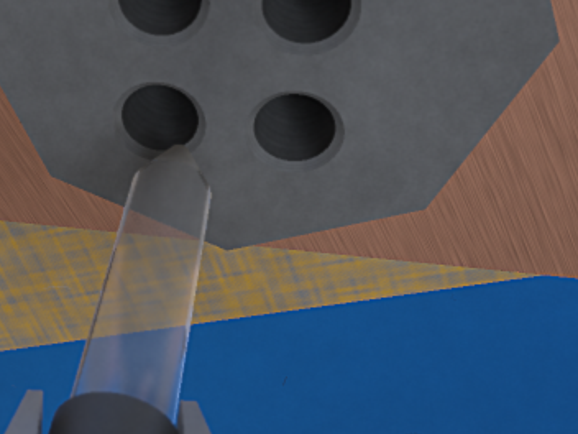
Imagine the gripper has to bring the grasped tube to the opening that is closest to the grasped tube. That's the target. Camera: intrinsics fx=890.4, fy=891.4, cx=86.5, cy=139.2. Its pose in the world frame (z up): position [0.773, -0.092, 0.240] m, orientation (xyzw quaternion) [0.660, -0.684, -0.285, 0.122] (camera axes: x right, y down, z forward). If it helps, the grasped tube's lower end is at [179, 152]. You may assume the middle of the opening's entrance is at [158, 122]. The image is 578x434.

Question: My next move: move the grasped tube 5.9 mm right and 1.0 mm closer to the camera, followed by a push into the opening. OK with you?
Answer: Not yet. That move goes the wrong way. Shift the grasped tube 5.9 mm left and 1.0 mm closer to the camera. Then push it straight in.
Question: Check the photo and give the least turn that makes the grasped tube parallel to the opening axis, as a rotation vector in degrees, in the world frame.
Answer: [0, 0, 0]
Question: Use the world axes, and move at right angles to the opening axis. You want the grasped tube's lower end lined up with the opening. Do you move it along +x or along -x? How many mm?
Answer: 2.4 mm +x
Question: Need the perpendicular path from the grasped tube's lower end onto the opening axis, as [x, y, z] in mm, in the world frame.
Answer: [2.4, 5.5, 0.0]
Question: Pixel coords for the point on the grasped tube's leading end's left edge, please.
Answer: [170, 149]
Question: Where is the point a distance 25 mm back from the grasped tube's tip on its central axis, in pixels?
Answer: [163, 225]
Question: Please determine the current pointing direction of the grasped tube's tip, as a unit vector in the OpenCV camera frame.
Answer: [0.21, -0.55, 0.81]
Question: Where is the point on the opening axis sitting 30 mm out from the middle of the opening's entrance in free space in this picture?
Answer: [136, 205]
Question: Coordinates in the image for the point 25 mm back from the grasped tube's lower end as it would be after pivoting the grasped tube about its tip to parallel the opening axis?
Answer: [163, 225]
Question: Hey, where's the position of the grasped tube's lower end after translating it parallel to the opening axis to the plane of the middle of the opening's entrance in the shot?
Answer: [183, 132]
